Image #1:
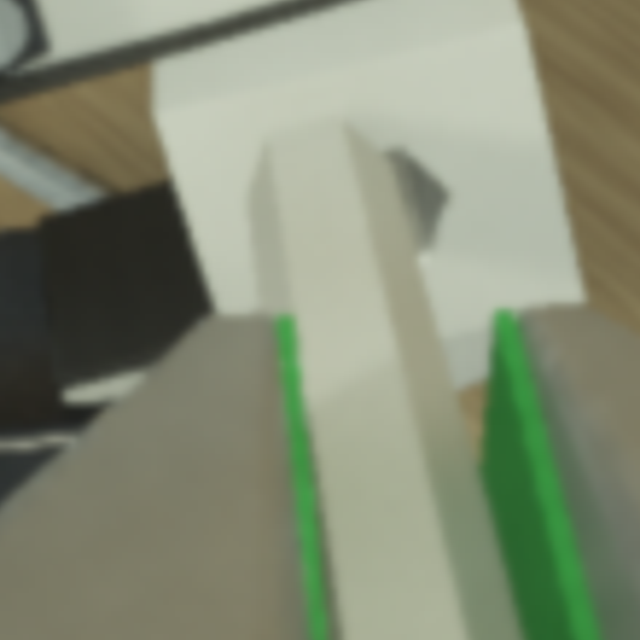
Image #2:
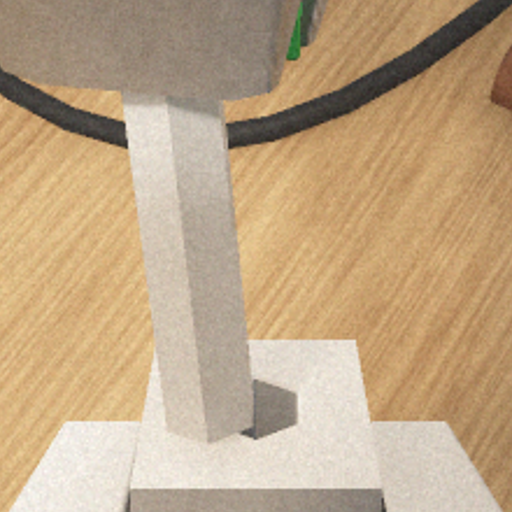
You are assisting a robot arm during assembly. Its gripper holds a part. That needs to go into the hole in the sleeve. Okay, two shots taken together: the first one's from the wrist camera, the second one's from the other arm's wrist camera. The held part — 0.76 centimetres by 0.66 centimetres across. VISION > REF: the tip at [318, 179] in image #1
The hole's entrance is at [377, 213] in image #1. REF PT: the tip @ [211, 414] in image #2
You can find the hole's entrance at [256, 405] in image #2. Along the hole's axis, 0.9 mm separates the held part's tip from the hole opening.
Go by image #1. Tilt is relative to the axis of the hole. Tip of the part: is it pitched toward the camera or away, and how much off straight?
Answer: Away, 5°
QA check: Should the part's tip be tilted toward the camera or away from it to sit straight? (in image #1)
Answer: The tip should be tilted 5° toward the camera.
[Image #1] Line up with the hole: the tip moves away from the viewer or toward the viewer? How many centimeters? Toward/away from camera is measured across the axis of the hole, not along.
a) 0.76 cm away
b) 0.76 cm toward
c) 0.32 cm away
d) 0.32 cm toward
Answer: c
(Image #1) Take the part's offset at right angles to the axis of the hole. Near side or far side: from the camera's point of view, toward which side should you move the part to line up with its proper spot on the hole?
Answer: Far side
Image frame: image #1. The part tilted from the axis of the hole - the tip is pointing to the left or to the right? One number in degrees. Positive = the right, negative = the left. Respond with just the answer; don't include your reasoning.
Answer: -2
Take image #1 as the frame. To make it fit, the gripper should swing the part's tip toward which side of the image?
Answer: Right
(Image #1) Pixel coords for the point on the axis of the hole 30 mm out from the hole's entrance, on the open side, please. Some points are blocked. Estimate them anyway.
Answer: [445, 606]
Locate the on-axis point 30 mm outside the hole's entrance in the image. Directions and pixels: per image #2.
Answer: [256, 45]
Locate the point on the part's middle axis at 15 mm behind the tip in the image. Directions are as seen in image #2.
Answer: [190, 238]
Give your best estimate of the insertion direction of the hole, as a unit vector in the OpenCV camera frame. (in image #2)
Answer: [0.00, 0.94, 0.33]
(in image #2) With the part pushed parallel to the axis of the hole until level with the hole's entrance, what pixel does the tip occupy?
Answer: [211, 424]
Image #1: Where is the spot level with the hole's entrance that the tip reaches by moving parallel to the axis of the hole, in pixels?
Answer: [316, 170]
